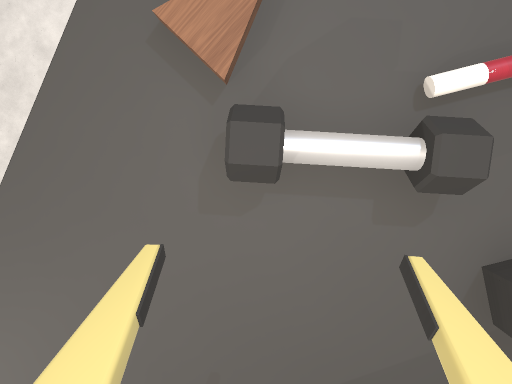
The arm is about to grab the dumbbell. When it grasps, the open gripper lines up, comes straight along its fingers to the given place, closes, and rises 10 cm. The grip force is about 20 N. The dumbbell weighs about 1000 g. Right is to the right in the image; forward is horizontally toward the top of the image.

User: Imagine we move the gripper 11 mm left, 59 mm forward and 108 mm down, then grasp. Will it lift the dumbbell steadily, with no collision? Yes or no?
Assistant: No

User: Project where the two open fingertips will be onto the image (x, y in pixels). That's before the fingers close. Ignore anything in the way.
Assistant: (192, 115) and (320, 120)
